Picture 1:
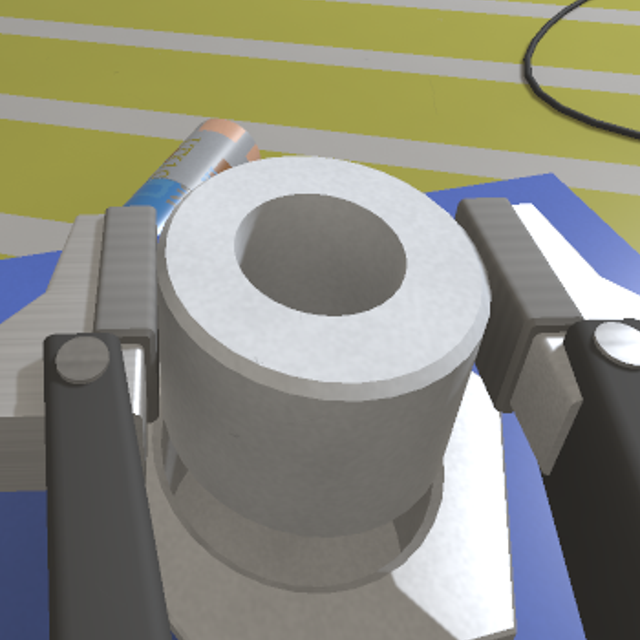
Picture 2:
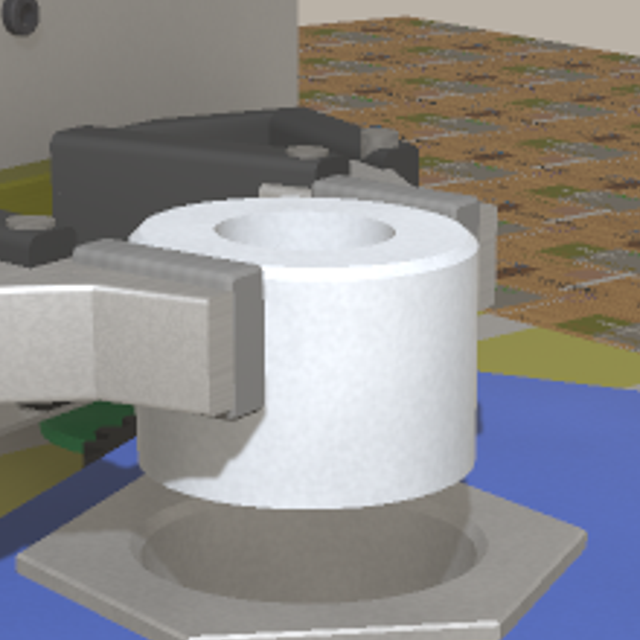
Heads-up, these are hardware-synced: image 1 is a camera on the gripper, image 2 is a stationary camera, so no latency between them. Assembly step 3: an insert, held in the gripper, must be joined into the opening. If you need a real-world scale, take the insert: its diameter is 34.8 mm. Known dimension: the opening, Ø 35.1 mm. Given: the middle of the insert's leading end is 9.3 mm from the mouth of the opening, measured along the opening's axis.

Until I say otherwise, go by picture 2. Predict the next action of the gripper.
It's lined up and straight, so push it straight in.
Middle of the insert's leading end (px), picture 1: [300, 388]
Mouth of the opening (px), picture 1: [294, 432]
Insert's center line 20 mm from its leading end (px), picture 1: [315, 273]
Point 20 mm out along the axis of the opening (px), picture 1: [307, 329]
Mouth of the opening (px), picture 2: [310, 540]
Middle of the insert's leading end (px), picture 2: [308, 455]
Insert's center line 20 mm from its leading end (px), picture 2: [306, 266]
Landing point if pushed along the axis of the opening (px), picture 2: [309, 540]
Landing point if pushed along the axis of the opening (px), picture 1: [295, 433]

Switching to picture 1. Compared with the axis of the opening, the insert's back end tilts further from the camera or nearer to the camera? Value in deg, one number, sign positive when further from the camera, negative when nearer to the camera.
0
